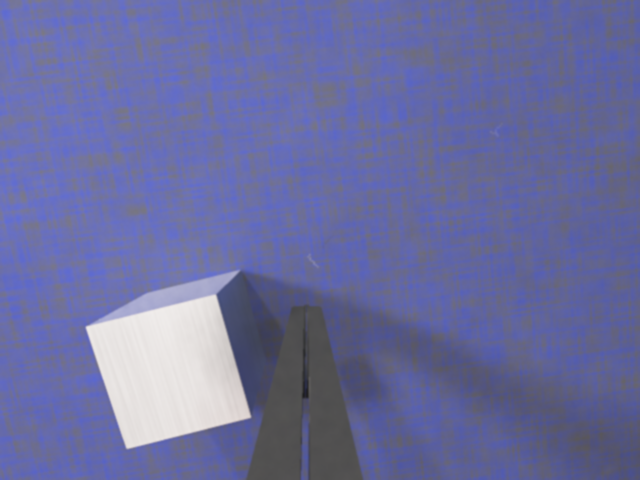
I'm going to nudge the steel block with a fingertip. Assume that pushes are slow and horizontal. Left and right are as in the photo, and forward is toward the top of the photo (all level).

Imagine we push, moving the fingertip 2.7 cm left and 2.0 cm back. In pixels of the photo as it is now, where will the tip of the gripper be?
(215, 377)

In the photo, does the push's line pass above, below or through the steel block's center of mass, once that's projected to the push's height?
Below it

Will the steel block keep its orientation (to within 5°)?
No

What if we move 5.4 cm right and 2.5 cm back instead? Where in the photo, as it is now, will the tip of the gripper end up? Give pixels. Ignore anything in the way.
(482, 389)

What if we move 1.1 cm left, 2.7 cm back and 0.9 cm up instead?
(265, 419)

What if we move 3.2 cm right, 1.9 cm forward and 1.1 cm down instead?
(405, 244)

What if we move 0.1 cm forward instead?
(306, 309)
